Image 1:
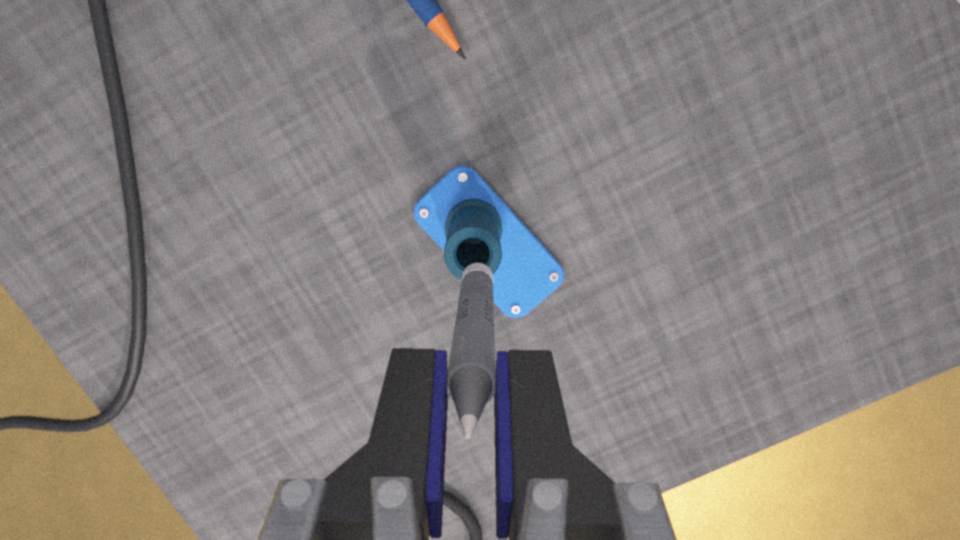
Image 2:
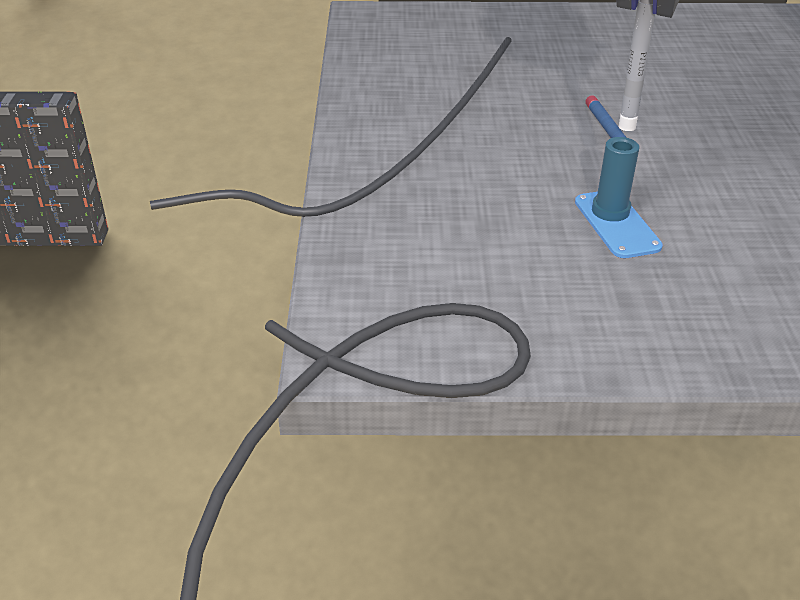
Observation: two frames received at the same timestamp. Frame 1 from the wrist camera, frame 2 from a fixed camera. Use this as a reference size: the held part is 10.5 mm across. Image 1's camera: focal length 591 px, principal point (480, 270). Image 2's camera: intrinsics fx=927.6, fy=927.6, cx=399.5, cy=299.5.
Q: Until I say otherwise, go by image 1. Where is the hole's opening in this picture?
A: (472, 254)

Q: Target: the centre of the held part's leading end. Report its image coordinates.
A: (477, 277)

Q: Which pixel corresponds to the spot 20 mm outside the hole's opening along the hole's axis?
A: (472, 269)

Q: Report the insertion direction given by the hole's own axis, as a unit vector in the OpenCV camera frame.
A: [-0.01, -0.27, 0.96]

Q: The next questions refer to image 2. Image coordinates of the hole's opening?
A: (622, 144)

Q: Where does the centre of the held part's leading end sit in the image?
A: (627, 128)

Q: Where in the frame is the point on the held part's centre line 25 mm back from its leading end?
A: (633, 91)

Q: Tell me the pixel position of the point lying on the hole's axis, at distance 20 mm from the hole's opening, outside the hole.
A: (627, 116)

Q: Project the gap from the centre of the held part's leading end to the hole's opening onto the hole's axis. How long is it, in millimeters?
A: 14.2 mm

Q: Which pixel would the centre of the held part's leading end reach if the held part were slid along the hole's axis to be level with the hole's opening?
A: (623, 148)

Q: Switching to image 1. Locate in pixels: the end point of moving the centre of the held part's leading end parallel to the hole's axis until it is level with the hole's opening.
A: (477, 266)

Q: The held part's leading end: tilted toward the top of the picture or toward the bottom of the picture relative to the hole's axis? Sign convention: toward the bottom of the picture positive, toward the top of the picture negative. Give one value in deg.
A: 0

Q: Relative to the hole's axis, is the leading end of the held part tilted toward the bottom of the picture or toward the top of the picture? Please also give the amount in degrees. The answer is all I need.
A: 0°

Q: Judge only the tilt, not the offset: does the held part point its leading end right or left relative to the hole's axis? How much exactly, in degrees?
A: 1° right

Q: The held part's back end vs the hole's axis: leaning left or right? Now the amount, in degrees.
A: 1° left

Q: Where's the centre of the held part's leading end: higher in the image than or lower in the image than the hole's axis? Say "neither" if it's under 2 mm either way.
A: lower

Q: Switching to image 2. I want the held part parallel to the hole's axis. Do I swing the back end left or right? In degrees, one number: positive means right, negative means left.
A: 1
